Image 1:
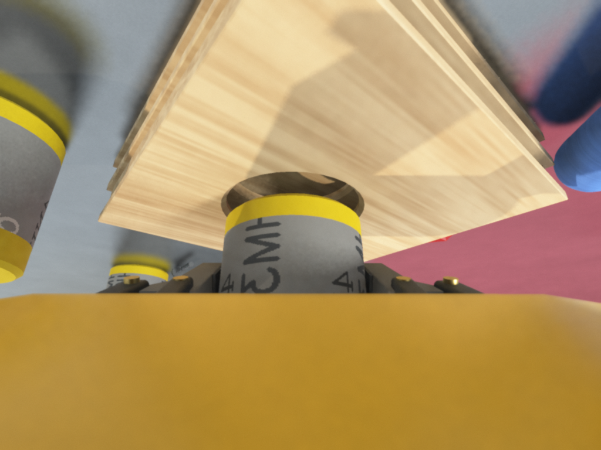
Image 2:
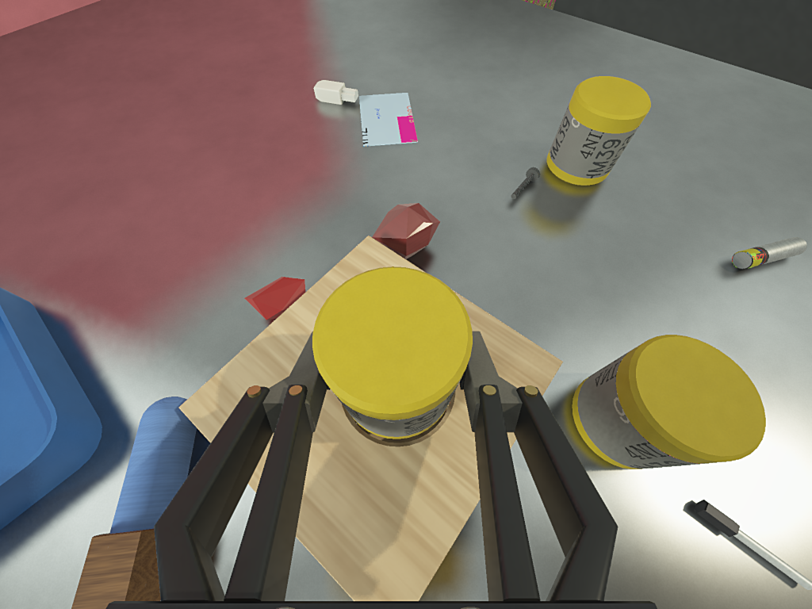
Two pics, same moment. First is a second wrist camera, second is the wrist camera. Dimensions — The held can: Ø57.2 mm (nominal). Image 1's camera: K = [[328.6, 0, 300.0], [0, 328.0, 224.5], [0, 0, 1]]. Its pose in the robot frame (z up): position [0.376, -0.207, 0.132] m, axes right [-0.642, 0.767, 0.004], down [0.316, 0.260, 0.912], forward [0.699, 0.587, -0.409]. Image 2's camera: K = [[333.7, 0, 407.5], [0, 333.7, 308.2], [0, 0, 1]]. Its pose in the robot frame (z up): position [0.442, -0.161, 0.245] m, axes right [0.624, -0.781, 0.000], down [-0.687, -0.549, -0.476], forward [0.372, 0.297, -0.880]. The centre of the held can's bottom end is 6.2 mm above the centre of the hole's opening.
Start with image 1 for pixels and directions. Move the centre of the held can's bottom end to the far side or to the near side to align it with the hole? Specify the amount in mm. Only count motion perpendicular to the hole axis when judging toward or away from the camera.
0.0 mm

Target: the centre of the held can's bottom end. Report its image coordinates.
[293, 223]

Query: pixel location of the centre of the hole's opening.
[293, 210]

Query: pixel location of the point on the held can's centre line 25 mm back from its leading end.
[292, 280]

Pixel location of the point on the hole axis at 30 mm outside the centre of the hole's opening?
[292, 277]

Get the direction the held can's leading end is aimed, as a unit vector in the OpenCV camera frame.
[0.00, -0.91, 0.41]

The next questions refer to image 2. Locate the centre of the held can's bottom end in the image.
[397, 381]

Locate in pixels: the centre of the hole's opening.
[397, 384]

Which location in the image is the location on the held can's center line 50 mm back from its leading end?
[393, 344]

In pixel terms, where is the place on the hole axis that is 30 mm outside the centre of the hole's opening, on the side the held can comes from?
[396, 366]

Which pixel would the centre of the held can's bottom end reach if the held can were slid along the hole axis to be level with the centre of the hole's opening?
[397, 384]

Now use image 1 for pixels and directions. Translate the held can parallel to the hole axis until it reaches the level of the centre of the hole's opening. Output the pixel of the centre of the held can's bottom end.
[293, 210]
